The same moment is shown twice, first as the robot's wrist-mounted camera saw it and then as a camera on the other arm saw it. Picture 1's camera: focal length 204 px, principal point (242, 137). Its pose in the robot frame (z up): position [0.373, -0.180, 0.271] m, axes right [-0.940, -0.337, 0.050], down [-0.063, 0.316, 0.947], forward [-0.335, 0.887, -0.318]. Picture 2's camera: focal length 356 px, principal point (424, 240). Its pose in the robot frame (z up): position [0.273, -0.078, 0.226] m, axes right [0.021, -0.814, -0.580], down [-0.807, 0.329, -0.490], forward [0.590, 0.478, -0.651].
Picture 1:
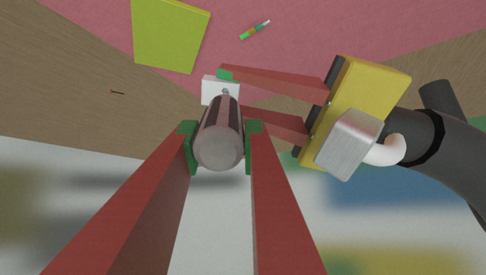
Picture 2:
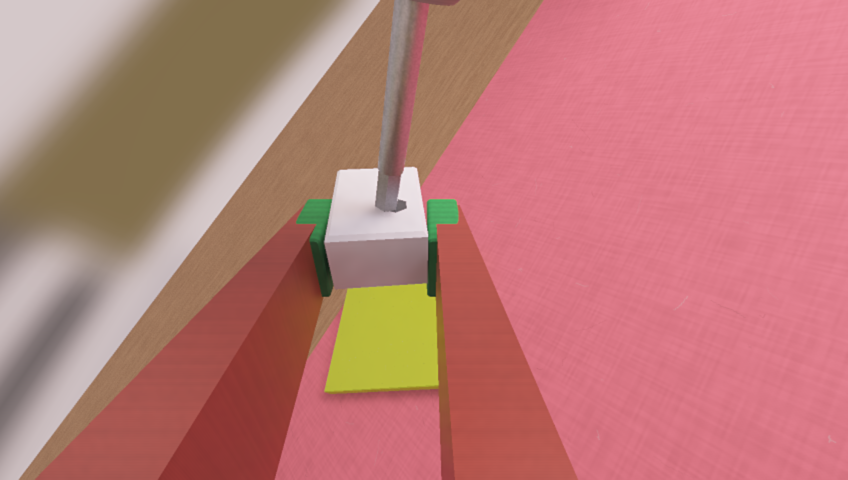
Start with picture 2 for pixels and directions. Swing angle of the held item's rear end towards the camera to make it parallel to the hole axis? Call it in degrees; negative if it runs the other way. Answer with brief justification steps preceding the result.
If it were straight, the held item would be seen about 56° from end-on
It's seen about 55° from end-on
Its rear end leans 56 - 55 = 1° towards the camera, so its tip points away from the camera
Answer: -1
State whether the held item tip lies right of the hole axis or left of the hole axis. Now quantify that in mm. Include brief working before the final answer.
Tip at (386, 205), hole at (395, 205)
Gap along the axis ≈ 0.8 mm
Pushed straight in, it lands at (386, 208)
Its miss has a component of 9.2 px left
Scale that way ≈ 4.12 px/mm
Offset = 9.2 / 4.12 = 2.2 mm
Answer: Left, 2.2 mm
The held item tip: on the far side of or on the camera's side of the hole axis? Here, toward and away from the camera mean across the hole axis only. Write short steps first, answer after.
Picture 2: tip at (386, 205), hole at (395, 205)
Picture 1: tip at (226, 94), hole at (225, 91)
Let g be the gap along the axis, d the offset away from picture 2's camera, and s the offset to the right in picture 2
s ≈ -2.2 mm
In picture 2 it looks 0.0 mm out along the axis: 0.83 g + 0.56 d + 0.01 s = 0.0
In picture 1 it looks 1.6 mm across the axis (right is positive): -0.99 d - 0.13 s = 1.6
Solving: g = 0.9 mm, d = -1.3 mm
Answer: Camera's side
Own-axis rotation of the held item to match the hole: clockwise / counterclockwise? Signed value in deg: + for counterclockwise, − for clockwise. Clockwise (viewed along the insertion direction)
10
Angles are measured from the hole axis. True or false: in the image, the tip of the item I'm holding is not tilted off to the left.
False
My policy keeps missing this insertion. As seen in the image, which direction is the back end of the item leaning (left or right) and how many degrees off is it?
Right, 9 degrees
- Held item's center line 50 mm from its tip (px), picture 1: (224, 111)
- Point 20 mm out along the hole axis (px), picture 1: (223, 100)
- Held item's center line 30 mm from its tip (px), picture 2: (402, 75)
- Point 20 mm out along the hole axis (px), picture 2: (391, 125)
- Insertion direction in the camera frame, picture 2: [-0.01, 0.77, 0.64]
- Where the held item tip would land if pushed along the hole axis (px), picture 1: (226, 93)
